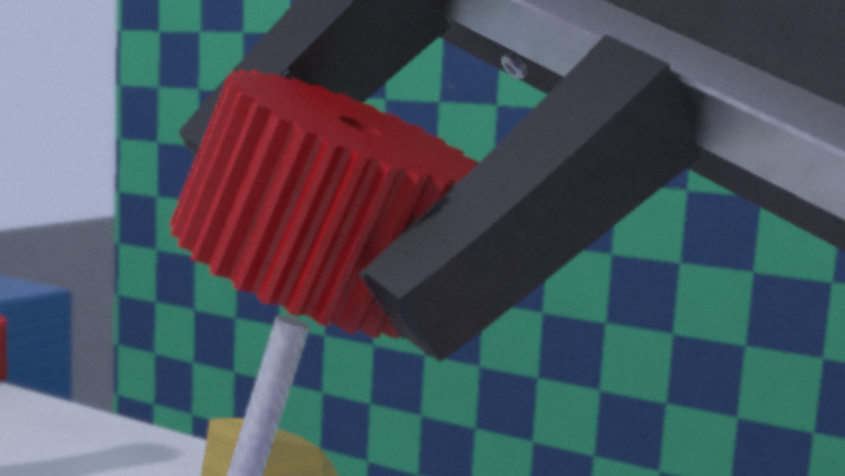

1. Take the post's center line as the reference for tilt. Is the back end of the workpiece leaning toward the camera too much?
Yes
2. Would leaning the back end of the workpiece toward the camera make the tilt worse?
Yes
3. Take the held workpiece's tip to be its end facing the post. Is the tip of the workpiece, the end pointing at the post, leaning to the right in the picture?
No
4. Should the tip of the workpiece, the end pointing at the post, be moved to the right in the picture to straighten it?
Yes
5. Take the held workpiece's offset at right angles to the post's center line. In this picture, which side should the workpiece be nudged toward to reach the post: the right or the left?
It should be nudged toward the right.
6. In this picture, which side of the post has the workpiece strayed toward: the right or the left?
It has strayed toward the left.
